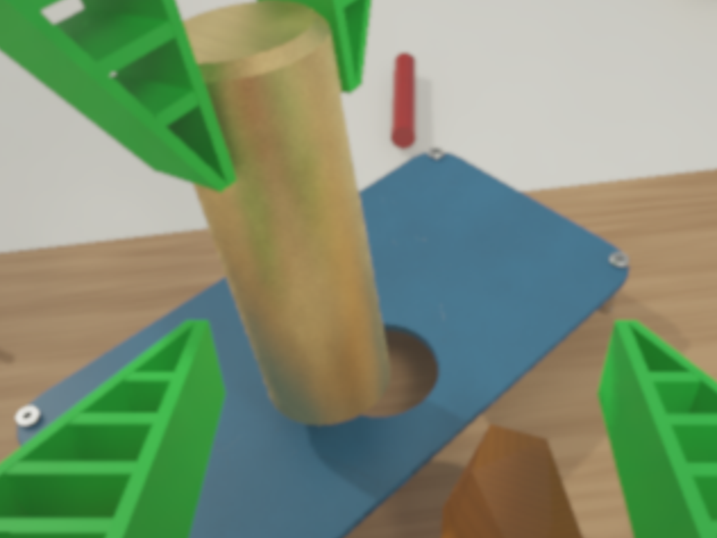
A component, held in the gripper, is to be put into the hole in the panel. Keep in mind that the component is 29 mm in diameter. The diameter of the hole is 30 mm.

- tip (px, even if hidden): (331, 383)
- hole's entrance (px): (380, 367)
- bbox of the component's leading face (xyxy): [279, 347, 383, 423]
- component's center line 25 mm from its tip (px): (309, 302)
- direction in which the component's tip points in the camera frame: [0.12, 0.69, 0.71]
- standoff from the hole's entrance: 8 mm
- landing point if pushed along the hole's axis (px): (334, 403)
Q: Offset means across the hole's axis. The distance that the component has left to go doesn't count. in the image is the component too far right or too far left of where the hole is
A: too far left
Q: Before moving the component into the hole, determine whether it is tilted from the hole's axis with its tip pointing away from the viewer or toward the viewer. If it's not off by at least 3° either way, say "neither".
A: toward
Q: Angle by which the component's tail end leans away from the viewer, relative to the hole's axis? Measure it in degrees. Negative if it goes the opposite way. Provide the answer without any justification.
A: 8
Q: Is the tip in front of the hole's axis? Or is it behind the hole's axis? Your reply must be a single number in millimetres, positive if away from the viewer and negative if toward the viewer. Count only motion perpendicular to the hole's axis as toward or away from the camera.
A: -10
